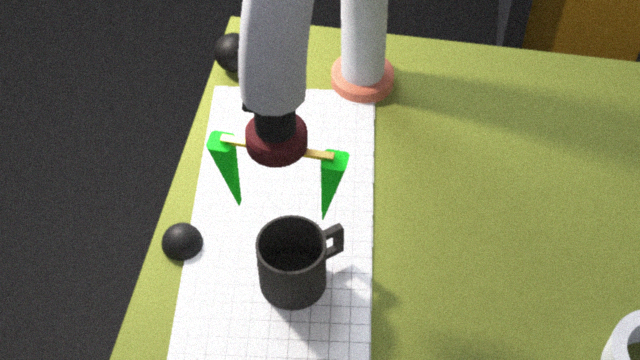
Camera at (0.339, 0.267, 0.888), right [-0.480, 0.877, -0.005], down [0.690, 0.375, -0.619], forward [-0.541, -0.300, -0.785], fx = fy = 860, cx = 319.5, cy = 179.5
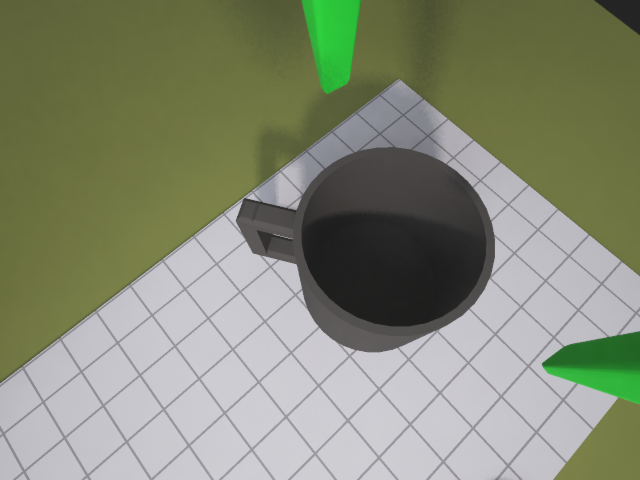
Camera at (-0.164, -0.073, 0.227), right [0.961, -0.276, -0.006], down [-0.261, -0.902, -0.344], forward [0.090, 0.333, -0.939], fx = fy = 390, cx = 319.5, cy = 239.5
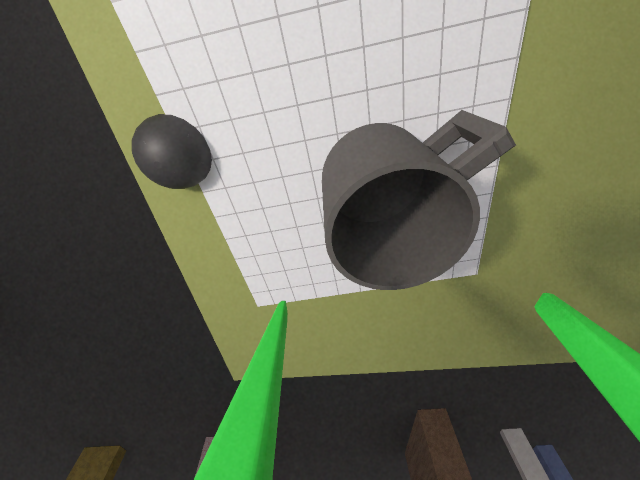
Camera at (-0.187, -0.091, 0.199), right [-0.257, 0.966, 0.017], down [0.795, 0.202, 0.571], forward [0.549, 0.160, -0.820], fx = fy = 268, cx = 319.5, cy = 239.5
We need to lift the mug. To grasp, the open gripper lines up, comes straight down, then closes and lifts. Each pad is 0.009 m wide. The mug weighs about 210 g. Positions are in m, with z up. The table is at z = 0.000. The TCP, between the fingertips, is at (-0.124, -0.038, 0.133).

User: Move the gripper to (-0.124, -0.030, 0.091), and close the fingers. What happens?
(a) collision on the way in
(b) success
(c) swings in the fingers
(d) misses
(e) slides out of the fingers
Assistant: d
